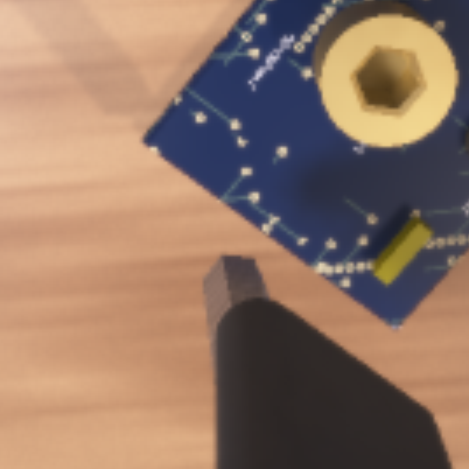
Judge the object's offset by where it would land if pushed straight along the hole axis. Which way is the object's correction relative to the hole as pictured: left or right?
Right

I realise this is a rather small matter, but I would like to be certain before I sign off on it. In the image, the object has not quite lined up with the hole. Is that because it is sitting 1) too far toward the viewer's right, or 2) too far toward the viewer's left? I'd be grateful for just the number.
2

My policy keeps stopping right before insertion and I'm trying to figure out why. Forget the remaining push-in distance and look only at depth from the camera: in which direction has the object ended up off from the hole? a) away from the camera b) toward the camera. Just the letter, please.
a

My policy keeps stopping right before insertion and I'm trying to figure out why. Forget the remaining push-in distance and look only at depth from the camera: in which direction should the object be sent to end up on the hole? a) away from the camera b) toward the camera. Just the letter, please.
b
